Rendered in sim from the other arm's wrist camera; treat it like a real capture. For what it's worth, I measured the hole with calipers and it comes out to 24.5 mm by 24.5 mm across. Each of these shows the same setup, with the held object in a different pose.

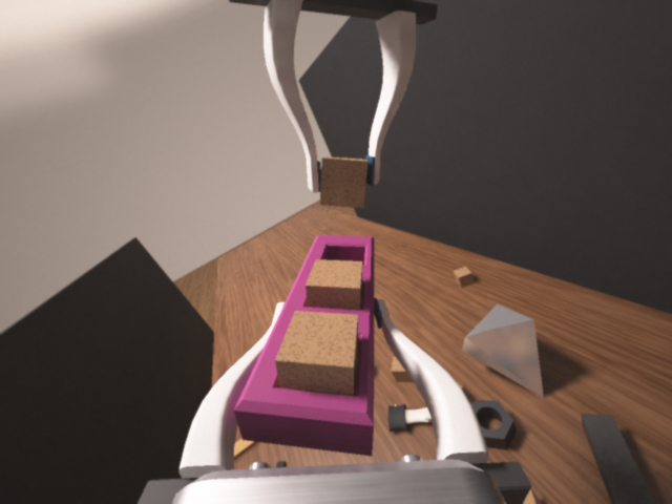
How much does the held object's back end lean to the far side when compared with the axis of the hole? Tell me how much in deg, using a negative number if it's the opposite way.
6
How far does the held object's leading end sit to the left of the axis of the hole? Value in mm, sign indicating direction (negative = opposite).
0.7
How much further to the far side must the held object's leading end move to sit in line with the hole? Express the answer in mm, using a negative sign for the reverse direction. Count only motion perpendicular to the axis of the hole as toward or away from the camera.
-5.7
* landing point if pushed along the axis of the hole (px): (343, 248)

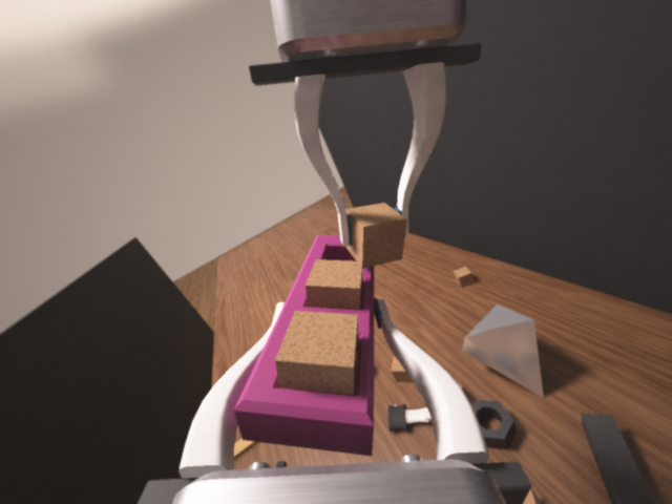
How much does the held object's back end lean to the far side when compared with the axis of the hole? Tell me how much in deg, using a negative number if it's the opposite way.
-5
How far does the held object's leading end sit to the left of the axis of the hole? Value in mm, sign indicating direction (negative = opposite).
-16.5
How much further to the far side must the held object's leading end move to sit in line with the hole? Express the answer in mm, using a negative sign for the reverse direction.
9.5
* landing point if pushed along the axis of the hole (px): (372, 260)

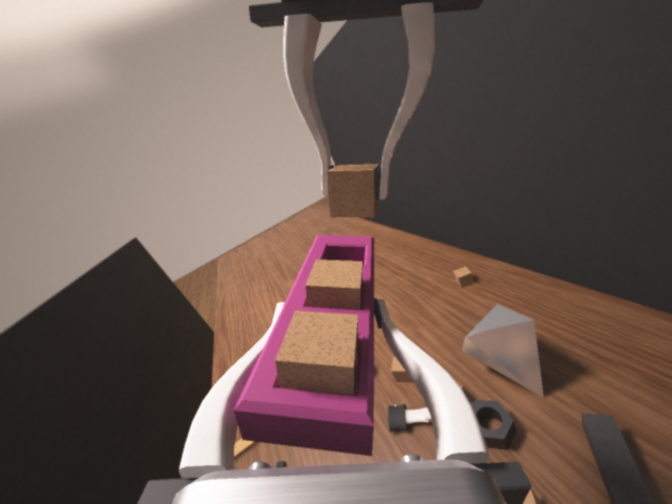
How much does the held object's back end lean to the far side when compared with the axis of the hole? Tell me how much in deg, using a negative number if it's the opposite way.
3
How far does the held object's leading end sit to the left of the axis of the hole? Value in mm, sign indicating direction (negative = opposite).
-6.4
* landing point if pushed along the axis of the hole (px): (355, 252)

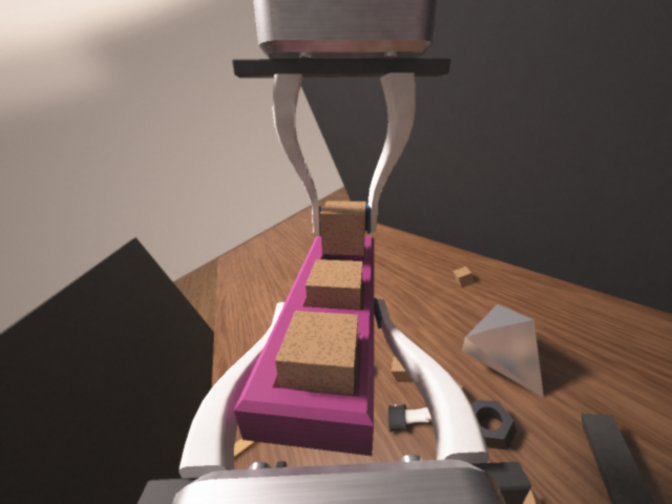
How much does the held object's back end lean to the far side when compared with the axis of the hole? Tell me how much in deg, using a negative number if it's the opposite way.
0
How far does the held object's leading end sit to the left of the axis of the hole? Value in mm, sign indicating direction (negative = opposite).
0.0
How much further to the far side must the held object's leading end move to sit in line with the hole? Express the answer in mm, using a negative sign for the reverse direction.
0.3
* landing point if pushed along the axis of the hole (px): (344, 253)

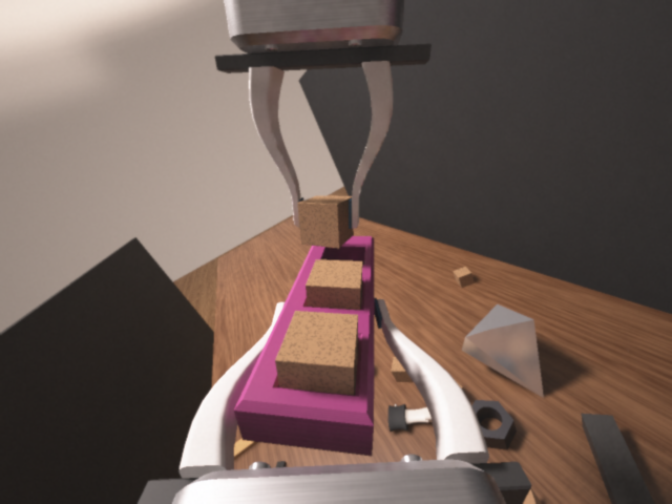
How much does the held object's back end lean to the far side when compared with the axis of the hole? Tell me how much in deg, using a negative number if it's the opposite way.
6
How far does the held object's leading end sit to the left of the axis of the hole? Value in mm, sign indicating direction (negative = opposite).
9.6
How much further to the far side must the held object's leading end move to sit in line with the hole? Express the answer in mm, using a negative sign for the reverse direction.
-0.7
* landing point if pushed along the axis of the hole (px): (328, 252)

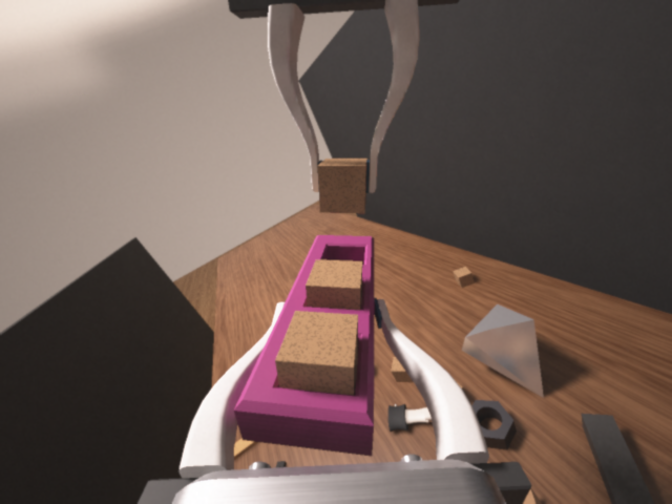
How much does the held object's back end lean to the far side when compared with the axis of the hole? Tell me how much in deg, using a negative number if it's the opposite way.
0
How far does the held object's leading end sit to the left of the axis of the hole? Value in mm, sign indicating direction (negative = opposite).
0.0
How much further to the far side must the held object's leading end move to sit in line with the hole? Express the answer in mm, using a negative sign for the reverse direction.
0.0
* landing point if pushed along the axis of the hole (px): (344, 252)

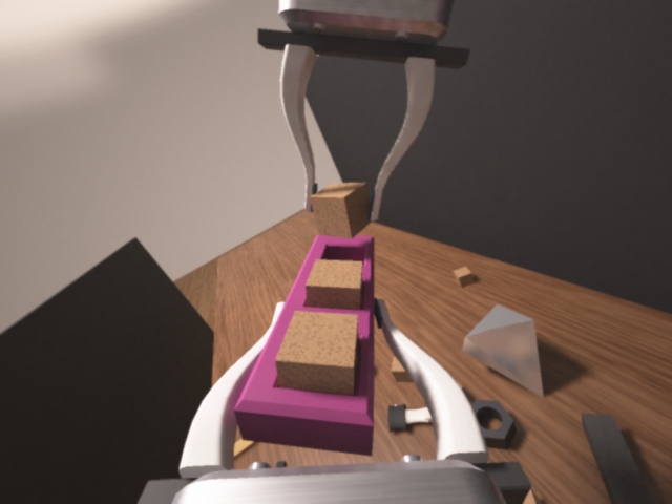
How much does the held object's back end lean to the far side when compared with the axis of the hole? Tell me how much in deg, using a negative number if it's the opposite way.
-2
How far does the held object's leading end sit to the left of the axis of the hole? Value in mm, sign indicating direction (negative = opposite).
-0.9
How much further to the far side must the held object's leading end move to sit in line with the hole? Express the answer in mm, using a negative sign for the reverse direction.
-5.6
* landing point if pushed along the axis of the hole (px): (346, 248)

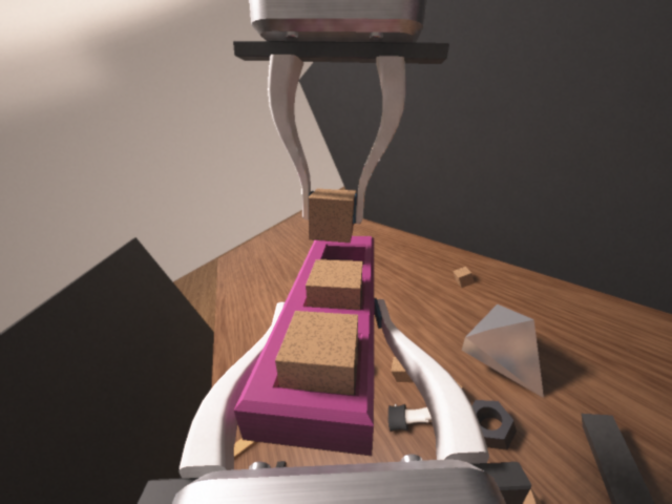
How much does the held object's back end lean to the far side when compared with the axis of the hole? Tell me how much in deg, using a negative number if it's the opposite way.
2
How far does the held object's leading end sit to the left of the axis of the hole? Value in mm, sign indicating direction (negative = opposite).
7.3
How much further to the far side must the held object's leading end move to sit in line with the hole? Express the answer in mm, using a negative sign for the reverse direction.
-1.8
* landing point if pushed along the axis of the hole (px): (332, 251)
